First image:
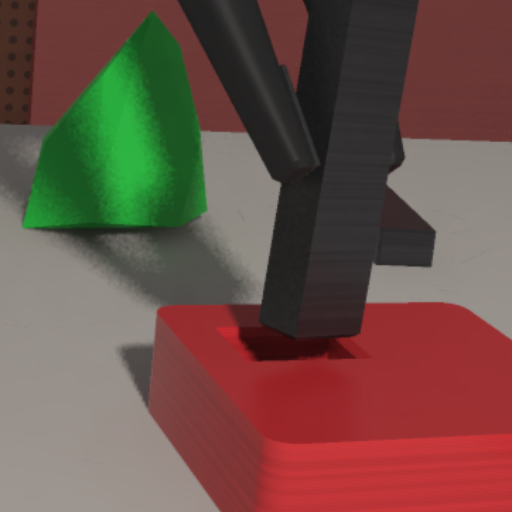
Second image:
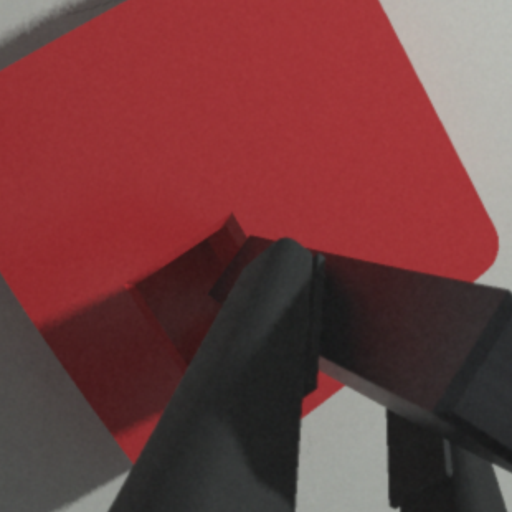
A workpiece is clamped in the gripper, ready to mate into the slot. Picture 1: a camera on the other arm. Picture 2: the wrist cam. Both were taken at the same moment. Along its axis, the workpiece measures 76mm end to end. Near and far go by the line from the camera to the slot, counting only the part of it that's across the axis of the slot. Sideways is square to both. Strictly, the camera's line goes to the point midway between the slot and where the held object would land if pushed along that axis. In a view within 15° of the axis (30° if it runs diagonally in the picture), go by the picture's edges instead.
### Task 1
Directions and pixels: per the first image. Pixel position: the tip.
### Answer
(308, 332)
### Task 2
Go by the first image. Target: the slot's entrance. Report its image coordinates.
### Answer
(293, 342)
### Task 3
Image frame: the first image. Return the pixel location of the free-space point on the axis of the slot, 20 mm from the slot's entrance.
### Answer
(303, 251)
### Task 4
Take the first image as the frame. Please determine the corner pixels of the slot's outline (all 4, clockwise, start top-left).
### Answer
(224, 329), (331, 327), (362, 355), (252, 358)
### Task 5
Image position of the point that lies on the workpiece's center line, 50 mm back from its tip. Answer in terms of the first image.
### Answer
(349, 92)
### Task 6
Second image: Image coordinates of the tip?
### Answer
(271, 296)
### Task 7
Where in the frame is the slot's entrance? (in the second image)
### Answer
(222, 317)
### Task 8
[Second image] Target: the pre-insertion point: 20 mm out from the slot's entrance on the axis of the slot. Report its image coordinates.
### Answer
(267, 344)
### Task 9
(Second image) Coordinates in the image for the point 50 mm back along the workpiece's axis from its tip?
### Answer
(409, 353)
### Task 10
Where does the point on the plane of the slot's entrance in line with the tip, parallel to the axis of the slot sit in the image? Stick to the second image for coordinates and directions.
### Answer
(259, 291)
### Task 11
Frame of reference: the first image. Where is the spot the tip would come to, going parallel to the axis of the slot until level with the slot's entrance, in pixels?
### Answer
(306, 355)
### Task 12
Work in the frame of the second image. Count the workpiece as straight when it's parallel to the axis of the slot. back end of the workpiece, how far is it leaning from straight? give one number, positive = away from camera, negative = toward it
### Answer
-5°
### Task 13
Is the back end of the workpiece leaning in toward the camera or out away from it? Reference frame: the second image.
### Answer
toward
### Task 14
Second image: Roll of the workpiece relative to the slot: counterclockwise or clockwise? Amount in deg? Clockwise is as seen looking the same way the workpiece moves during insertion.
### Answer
counterclockwise, 21 degrees
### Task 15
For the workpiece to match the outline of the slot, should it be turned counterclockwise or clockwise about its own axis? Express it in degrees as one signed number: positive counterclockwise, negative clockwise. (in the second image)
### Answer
-21
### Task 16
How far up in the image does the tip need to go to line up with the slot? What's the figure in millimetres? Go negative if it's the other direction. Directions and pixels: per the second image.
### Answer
-7
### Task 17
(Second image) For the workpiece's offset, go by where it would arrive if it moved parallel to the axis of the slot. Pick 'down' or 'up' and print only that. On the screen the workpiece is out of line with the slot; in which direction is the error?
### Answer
up
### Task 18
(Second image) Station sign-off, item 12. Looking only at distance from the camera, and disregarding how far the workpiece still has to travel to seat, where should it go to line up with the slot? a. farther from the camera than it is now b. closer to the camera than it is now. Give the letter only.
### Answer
b
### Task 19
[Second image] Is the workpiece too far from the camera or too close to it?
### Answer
Too far from the camera, by 4 mm.
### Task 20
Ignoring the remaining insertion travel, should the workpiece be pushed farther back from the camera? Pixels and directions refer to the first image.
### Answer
Yes.
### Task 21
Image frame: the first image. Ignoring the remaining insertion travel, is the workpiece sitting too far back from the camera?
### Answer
No.
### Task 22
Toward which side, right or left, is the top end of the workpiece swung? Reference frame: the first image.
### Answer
right
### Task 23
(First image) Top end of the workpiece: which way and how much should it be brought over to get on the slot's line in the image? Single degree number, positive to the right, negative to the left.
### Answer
-3°
